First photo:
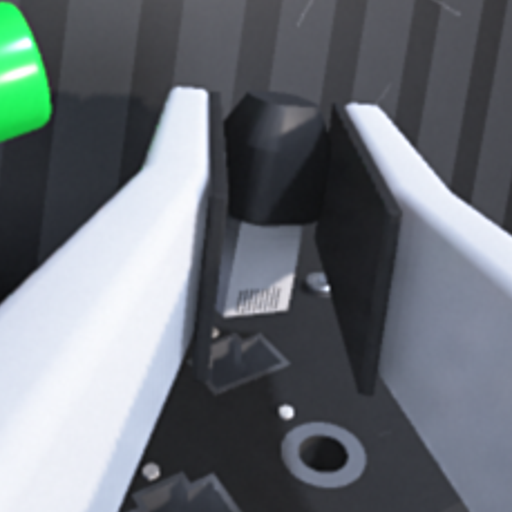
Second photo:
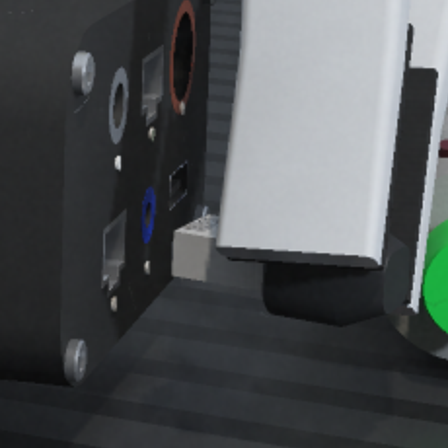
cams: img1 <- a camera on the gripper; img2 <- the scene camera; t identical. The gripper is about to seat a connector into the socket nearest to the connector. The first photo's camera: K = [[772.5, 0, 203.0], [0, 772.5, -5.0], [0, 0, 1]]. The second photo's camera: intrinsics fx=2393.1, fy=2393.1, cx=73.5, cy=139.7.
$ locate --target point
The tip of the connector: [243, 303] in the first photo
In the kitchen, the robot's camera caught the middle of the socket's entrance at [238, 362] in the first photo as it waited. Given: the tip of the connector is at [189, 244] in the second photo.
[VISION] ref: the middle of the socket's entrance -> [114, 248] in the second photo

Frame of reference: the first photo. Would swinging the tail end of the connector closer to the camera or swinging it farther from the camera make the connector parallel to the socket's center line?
Closer
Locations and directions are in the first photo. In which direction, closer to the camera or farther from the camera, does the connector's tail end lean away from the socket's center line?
Farther
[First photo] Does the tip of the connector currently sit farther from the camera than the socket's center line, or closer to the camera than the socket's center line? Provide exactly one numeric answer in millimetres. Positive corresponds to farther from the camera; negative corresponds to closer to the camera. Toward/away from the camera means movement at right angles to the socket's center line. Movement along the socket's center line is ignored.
-1.3
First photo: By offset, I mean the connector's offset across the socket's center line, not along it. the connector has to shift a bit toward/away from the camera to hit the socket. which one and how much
away, 1.3 mm
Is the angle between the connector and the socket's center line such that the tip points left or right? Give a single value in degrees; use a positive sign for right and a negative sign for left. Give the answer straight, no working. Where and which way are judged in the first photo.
-11
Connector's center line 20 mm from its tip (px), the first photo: [268, 176]
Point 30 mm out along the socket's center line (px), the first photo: [238, 183]
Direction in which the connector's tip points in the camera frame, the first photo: [-0.18, 0.98, 0.07]
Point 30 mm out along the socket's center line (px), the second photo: [317, 266]
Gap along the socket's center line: 11.1 mm
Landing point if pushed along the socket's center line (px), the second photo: [114, 237]
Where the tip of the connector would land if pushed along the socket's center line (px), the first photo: [243, 368]
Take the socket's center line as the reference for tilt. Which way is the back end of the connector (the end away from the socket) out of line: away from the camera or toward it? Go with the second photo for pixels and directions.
Toward it
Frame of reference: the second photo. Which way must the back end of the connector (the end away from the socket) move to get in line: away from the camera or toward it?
Away from the camera
